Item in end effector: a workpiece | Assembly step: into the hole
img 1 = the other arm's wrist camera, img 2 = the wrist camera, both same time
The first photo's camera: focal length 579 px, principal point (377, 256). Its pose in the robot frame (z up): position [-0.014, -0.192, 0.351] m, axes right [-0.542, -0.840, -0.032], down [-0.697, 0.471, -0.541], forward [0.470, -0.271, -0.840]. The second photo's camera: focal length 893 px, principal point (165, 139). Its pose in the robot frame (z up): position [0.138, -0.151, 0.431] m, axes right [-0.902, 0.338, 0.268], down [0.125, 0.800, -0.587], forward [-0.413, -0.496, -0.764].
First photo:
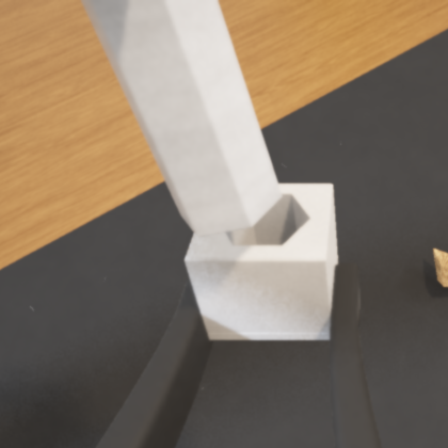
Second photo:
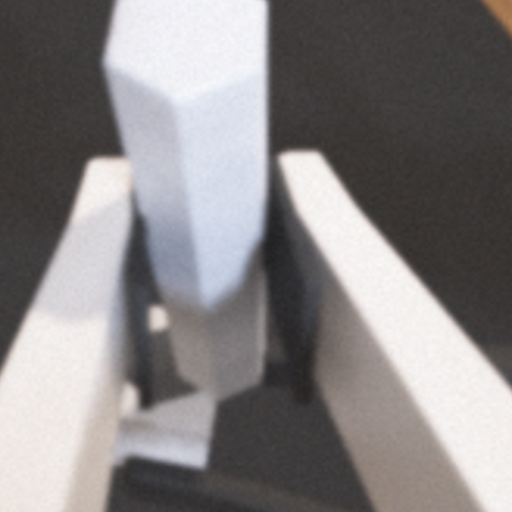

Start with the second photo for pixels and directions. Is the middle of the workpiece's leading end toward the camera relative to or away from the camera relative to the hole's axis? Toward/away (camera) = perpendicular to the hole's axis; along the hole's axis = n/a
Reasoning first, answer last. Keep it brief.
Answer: The second photo: leading end at (222, 356), hole at (163, 364)
The first photo: leading end at (232, 207), hole at (263, 218)
Let g be the gap along the axis, d the offset away from the second photo's camera, and s the offset to the right in the second photo
s ≈ 12.2 mm
In the second photo it looks 2.6 mm out along the axis: 0.47 g + 0.88 d - 0.06 s = 2.6
In the first photo it looks 2.8 mm out along the axis: 0.78 g - 0.12 d - 0.62 s = 2.8
Solving: g = 12.8 mm, d = -3.1 mm
Final answer: Toward

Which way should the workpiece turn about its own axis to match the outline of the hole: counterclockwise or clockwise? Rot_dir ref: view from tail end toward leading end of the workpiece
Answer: Clockwise

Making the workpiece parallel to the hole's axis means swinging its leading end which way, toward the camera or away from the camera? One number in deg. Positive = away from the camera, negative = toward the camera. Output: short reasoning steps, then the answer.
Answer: If it were straight, the workpiece would be seen about 29° from end-on
It's seen about 20° from end-on
Its tail end leans 29 - 20 = 9° toward the camera, so its leading end points away from the camera
Final answer: -9

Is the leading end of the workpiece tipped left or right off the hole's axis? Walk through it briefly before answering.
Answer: Leading end at (222, 356)
50 mm back along its center line: (210, 250)
If it were straight, that would be at (248, 209)
The difference has a component of 33.6 px left
At about 6.15 px/mm, that's 33.6 / 6.15 = 5.5 mm
Its tail end leans asin(5.5 / 50) = 6° that way, so its leading end points right
Final answer: Right
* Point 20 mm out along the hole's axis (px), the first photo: (249, 138)
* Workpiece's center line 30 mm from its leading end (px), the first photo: (167, 46)
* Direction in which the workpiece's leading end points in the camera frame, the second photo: [0.09, 0.55, 0.83]
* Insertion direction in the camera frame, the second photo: [-0.04, 0.67, 0.74]
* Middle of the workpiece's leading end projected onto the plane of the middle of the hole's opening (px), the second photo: (216, 385)
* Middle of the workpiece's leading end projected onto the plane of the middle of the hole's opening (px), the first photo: (243, 257)

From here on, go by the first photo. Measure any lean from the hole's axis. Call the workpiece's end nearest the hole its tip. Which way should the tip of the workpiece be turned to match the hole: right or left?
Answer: Left

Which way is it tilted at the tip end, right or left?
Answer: right

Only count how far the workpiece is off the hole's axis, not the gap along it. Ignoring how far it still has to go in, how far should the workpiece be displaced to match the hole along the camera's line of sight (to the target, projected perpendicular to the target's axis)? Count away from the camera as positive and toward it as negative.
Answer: +11.2 mm

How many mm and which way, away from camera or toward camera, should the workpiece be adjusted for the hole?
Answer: 11.2 mm away from the camera.
